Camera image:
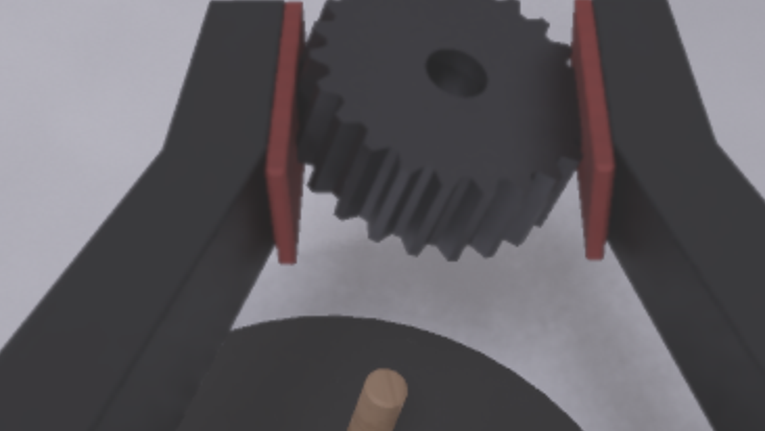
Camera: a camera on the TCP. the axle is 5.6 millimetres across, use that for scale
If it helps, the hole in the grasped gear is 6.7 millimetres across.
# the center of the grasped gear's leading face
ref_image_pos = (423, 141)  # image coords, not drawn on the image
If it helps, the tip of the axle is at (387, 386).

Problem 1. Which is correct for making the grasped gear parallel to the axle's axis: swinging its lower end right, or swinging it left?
right

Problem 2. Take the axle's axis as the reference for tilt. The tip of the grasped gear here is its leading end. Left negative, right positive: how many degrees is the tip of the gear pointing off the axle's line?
-4°

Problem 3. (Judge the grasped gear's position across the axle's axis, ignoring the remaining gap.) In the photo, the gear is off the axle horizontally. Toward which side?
The left side

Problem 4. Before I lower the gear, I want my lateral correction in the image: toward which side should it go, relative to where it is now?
The right.

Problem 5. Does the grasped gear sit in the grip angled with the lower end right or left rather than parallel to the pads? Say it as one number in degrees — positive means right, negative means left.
-19

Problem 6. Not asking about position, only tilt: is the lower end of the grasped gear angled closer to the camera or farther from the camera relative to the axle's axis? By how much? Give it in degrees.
closer, 1°
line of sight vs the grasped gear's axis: 45°
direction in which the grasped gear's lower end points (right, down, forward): [-0.33, 0.70, 0.63]
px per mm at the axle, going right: 7.9
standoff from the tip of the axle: 44 mm
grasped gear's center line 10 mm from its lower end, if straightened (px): (446, 76)
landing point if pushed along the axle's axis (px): (343, 370)
